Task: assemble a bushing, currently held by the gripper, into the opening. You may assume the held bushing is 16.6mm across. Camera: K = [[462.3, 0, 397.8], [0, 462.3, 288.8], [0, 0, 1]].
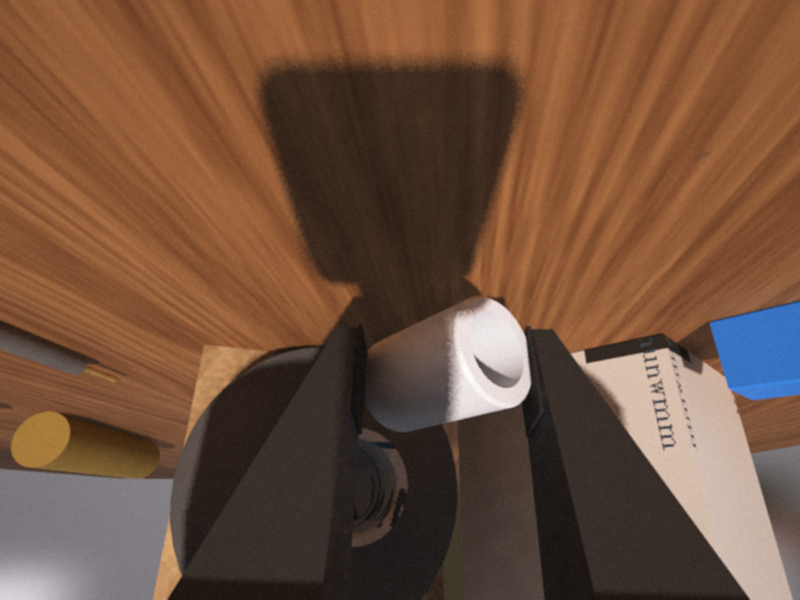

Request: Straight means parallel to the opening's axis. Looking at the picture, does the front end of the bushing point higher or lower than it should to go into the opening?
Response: lower
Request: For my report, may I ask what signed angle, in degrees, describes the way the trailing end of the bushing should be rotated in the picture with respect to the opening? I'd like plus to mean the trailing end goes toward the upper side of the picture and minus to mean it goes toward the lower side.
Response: -2°
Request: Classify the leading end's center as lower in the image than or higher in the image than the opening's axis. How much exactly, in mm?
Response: higher, 15.8 mm
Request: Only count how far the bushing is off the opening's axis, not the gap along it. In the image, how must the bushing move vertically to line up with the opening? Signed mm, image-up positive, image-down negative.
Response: -15.8 mm
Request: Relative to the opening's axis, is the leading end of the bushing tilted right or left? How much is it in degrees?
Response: left, 21°
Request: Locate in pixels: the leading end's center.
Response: (398, 384)
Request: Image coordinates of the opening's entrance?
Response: (355, 484)
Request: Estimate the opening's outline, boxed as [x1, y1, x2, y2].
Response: [311, 438, 397, 533]
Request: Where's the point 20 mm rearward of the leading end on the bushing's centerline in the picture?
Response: (482, 354)
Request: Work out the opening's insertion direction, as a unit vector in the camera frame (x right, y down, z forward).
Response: [-0.30, 0.40, 0.87]
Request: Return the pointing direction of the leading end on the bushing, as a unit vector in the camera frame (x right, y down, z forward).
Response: [-0.62, 0.36, 0.69]
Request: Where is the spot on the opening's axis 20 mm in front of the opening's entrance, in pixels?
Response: (380, 480)
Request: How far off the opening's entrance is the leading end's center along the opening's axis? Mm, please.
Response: Can't tell exactly from nearly end-on: roughly 17 to 29 mm. A side view would help.
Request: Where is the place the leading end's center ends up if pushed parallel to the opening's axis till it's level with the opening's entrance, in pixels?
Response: (363, 409)
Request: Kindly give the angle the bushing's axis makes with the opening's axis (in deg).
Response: 21°
